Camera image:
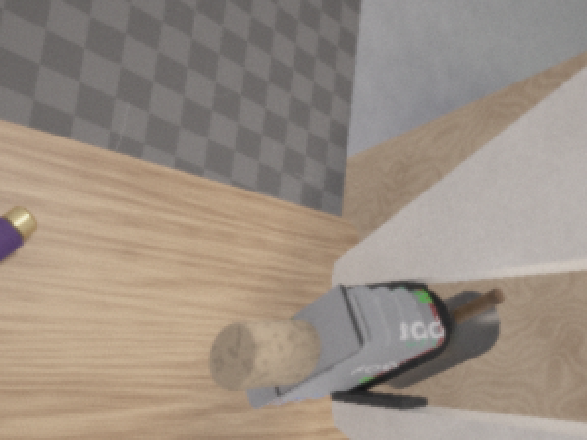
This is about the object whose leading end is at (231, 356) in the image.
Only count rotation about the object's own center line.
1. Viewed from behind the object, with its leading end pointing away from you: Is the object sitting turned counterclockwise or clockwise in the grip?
Clockwise
